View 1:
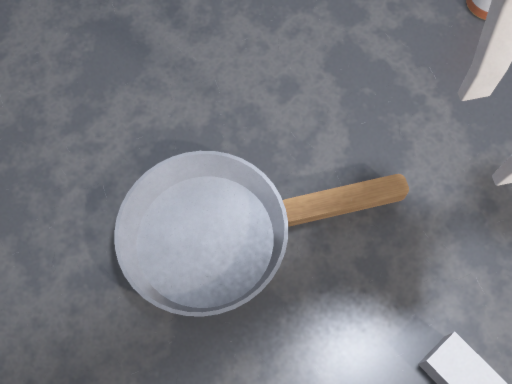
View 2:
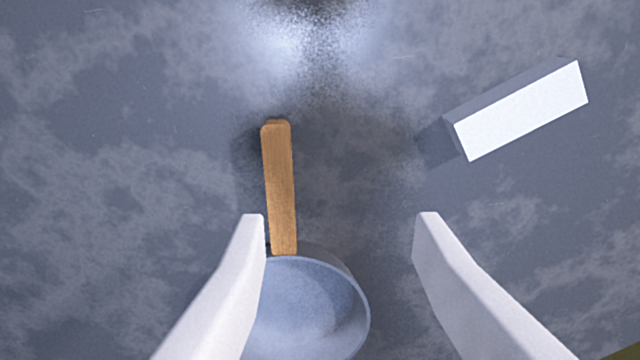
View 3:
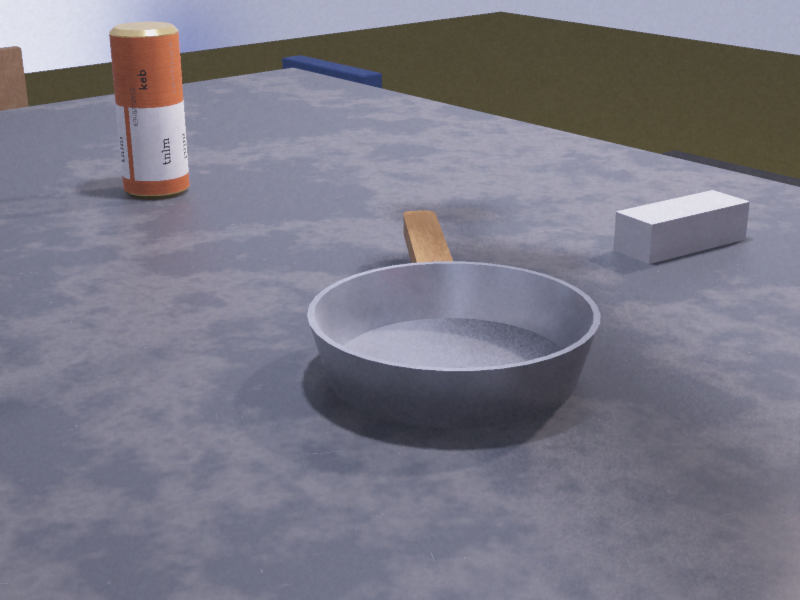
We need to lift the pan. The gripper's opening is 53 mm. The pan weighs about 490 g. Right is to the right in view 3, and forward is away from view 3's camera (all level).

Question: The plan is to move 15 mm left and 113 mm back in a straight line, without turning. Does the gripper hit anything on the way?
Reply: No.
